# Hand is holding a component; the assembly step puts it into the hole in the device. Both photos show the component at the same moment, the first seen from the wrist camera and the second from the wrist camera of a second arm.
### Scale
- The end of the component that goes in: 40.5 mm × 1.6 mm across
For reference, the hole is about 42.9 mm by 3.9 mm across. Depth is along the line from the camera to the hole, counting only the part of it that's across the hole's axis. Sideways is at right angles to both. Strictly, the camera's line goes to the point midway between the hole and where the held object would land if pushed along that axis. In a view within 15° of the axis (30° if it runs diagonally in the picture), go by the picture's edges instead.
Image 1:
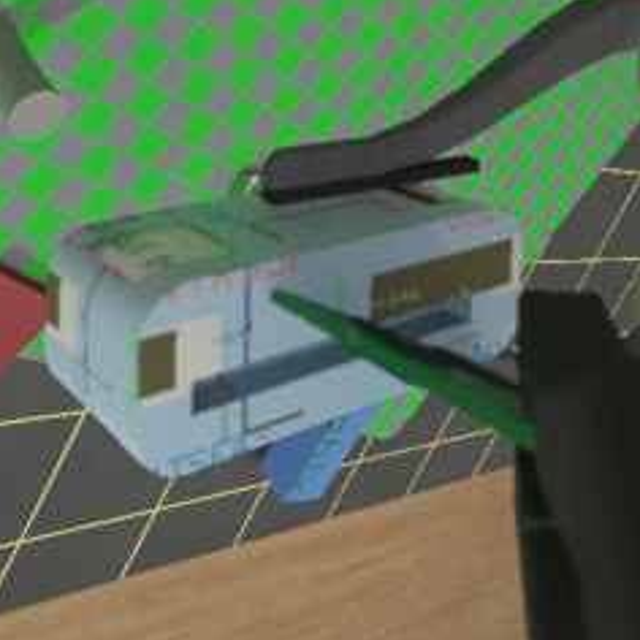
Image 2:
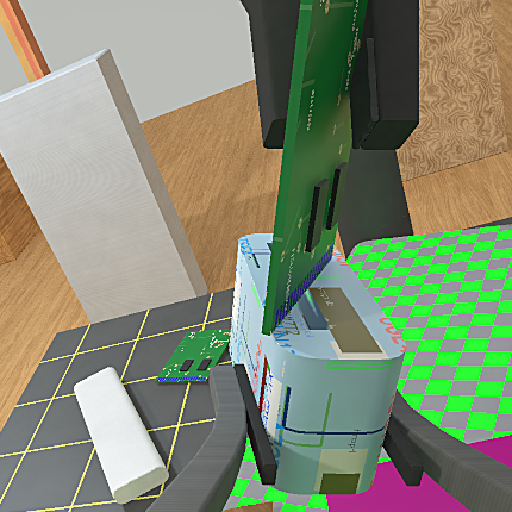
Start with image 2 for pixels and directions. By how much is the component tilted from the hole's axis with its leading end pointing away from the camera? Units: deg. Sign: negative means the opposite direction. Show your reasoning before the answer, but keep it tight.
Leading end at (300, 292)
30 mm back along its center line: (325, 129)
If it were straight, that would be at (325, 129)
The difference has a component of 0.0 px toward the camera
At about 1.11 px/mm, that's 0.0 / 1.11 = 0.0 mm
Its tail end leans asin(0.0 / 30) = 0° that way
Final answer: 0
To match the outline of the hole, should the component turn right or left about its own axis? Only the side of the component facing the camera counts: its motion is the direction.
right
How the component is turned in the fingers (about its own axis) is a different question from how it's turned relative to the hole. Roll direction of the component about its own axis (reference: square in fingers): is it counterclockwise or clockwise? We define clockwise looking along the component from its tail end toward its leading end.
clockwise
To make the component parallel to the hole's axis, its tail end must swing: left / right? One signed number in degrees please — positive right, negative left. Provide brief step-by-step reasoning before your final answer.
Leading end at (300, 292)
30 mm back along its center line: (325, 129)
If it were straight, that would be at (325, 129)
The difference has a component of 0.0 px left
At about 6.11 px/mm, that's 0.0 / 6.11 = 0.0 mm
Its tail end leans asin(0.0 / 30) = 0° that way
Final answer: 0
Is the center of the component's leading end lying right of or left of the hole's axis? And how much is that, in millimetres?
right, 1.6 mm
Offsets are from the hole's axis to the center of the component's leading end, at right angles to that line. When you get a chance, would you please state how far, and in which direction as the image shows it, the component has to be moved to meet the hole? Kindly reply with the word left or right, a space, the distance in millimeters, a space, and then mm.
left 1.6 mm
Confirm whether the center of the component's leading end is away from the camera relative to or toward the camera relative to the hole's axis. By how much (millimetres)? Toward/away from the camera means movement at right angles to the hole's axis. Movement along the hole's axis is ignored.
toward, 6.0 mm
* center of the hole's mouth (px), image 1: (347, 348)
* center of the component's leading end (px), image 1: (386, 335)
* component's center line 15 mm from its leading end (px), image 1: (463, 376)
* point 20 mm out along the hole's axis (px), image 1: (450, 407)
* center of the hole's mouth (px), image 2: (294, 280)
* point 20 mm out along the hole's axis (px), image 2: (308, 179)
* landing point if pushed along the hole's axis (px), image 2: (300, 292)
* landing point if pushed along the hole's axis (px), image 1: (385, 335)
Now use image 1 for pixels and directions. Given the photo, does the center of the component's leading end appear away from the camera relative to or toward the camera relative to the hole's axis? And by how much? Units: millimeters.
away, 5.1 mm
